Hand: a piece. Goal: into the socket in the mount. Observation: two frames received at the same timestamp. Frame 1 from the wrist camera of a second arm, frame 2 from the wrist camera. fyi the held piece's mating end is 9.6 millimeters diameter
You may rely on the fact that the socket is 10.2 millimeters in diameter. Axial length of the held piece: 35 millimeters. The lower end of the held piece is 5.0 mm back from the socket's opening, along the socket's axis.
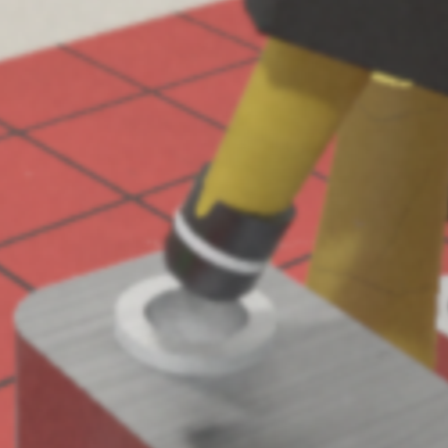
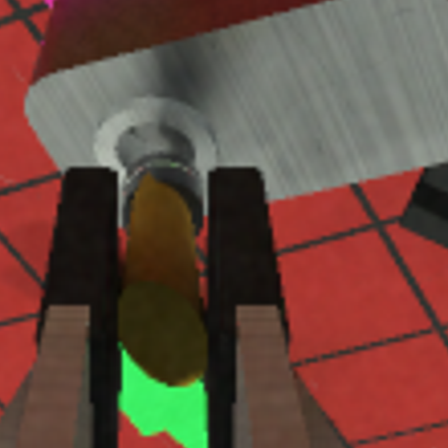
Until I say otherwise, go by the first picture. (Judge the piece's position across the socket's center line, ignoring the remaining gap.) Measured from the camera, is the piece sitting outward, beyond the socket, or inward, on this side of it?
Inward
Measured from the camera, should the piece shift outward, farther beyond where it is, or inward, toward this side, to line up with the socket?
Outward
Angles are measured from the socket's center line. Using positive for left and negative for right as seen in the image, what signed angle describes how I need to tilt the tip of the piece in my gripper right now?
-21°
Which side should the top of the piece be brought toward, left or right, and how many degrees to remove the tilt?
Left, 21°
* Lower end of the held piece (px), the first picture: (203, 275)
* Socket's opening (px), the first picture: (196, 313)
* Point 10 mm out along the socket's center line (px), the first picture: (203, 219)
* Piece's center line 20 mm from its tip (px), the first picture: (304, 89)
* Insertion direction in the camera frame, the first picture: [-0.03, 0.80, 0.60]
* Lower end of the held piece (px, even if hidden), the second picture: (162, 182)
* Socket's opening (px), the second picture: (154, 152)
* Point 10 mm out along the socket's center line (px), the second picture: (145, 210)
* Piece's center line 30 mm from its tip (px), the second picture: (162, 310)
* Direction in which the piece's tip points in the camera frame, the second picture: [0.00, -0.29, 0.96]
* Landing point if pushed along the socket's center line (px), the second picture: (167, 153)
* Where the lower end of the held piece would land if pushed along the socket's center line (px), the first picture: (199, 322)
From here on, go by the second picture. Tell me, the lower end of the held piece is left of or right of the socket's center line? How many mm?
Right, 2 mm
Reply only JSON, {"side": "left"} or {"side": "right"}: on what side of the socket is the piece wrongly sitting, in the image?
{"side": "right"}
